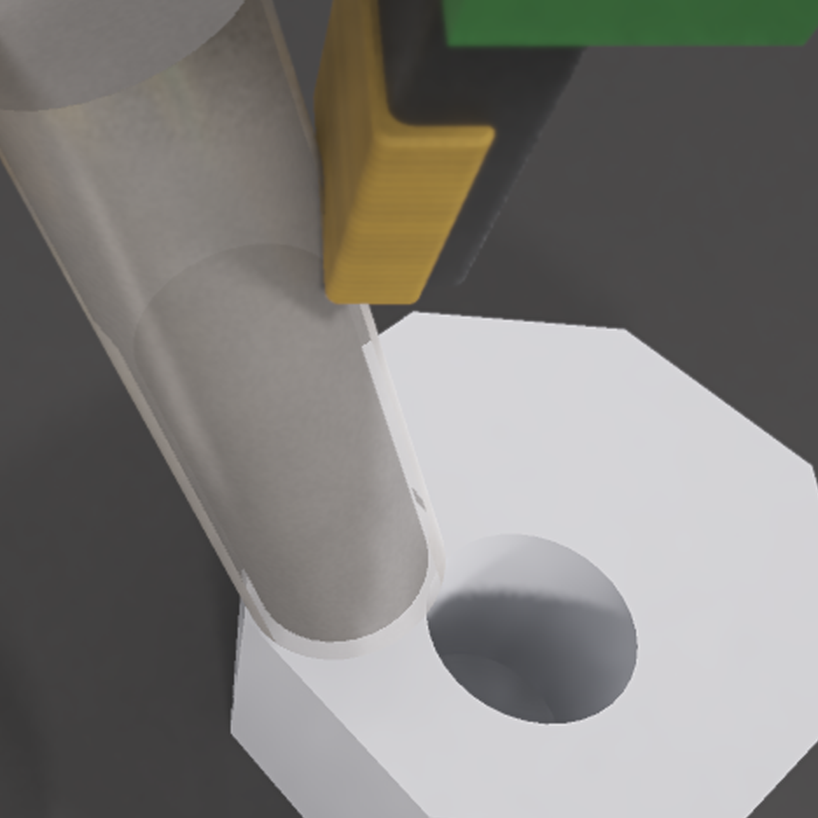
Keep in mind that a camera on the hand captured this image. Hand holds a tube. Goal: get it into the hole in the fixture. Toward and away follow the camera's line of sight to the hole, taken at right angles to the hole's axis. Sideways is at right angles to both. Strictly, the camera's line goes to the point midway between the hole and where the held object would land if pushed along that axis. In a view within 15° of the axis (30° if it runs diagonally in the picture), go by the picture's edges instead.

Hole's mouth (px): (530, 623)
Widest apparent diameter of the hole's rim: 222 px
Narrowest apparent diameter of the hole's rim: 177 px
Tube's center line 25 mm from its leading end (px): (297, 463)
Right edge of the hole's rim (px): (635, 666)
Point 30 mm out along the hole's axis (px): (588, 514)
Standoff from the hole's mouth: 10 mm
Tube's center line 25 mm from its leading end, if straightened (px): (367, 470)
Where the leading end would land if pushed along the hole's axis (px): (334, 604)
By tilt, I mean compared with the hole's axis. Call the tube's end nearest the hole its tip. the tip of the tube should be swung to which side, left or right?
left
